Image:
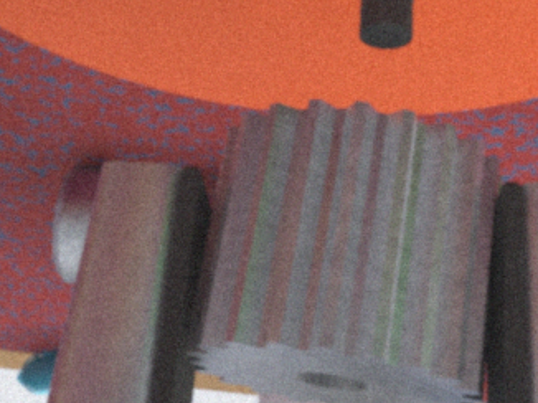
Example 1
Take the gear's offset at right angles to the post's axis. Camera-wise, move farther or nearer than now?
Nearer
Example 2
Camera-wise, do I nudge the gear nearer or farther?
nearer
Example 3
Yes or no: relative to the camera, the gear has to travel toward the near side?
Yes
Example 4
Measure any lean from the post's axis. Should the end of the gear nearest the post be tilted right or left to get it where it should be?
left
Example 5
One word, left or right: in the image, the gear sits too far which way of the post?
left
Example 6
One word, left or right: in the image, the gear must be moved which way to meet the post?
right
